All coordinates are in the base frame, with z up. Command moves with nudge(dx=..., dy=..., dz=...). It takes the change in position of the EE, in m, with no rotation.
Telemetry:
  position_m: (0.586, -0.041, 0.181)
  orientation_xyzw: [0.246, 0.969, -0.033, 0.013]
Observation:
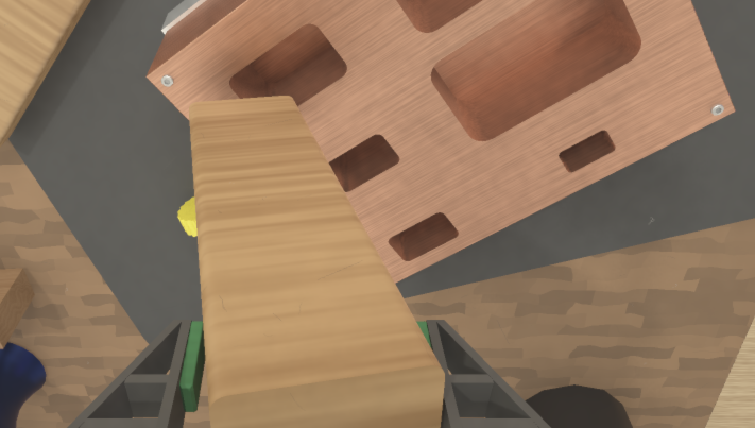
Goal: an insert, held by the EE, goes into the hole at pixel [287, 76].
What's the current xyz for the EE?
(0.586, -0.041, 0.181)
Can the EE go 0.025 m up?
nudge(dx=0.000, dy=0.000, dz=0.025)
